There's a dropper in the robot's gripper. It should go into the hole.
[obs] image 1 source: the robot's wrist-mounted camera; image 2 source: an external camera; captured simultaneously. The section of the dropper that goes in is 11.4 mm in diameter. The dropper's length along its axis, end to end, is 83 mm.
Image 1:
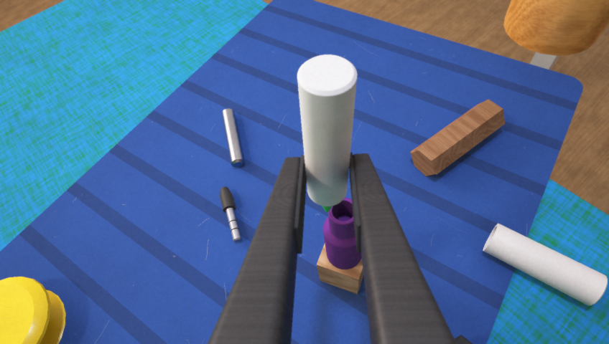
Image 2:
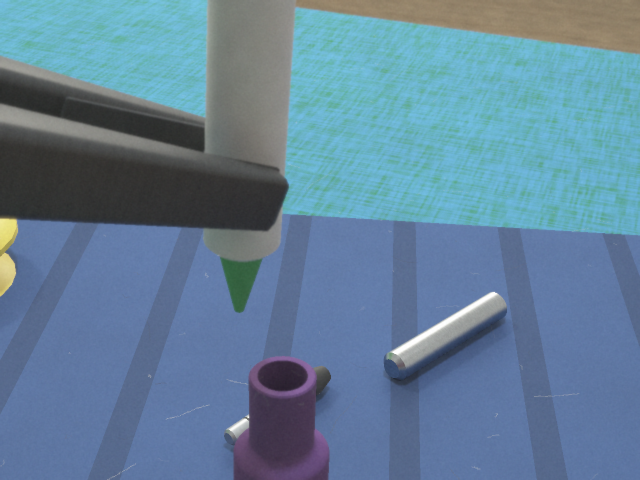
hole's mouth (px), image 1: (343, 210)
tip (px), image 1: (327, 210)
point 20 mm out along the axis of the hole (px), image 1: (342, 191)
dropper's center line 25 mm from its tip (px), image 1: (327, 181)
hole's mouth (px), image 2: (282, 375)
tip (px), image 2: (239, 309)
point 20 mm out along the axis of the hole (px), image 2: (283, 304)
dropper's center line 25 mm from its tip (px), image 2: (242, 216)
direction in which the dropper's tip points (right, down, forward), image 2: [-0.07, 0.84, 0.53]
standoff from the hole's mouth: 16.2 mm
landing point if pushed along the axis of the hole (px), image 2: (239, 366)
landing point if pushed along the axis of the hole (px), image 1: (328, 224)

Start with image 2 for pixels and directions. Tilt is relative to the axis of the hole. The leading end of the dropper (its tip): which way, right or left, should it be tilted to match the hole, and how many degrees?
Right, 2°

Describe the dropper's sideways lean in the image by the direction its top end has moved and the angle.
Right, 2°

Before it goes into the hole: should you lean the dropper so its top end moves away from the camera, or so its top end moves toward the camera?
away

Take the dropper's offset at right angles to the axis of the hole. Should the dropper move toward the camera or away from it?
toward

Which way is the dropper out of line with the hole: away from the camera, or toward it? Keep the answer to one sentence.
It is out of line away from the camera.

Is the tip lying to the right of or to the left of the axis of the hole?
left

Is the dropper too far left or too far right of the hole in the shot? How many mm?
Left, 10.2 mm
